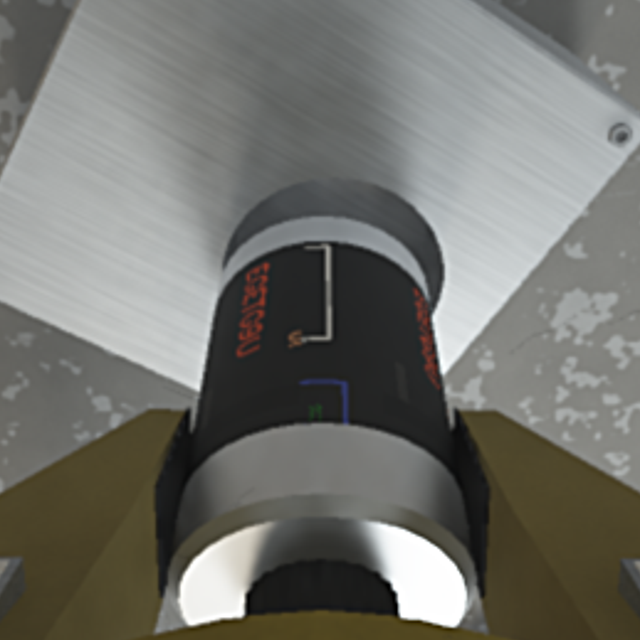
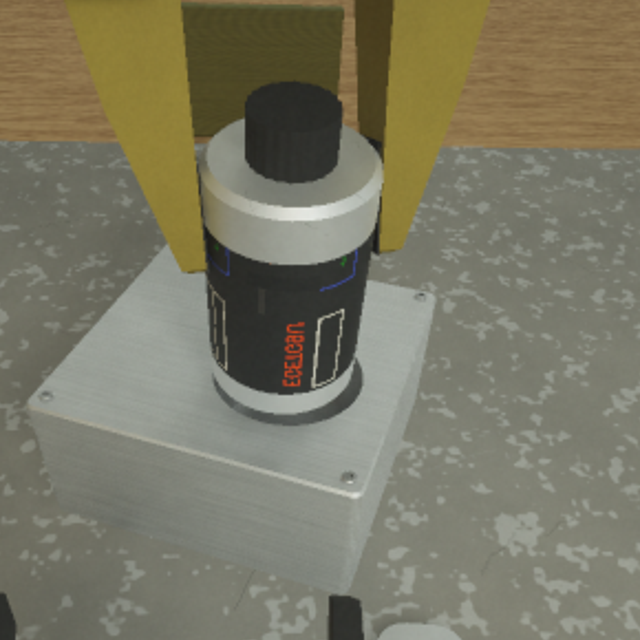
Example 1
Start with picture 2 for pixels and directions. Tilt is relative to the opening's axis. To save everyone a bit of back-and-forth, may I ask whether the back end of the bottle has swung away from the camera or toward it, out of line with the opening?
Toward
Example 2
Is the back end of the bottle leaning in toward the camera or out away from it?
toward
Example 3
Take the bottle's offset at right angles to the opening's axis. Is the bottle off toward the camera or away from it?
toward
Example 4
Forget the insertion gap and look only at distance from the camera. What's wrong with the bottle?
Too close to the camera.
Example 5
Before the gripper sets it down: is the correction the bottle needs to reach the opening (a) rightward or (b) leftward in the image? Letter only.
a
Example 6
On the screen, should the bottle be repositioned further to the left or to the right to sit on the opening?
It should be repositioned further to the right.
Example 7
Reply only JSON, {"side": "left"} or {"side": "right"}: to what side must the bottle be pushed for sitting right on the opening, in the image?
{"side": "right"}
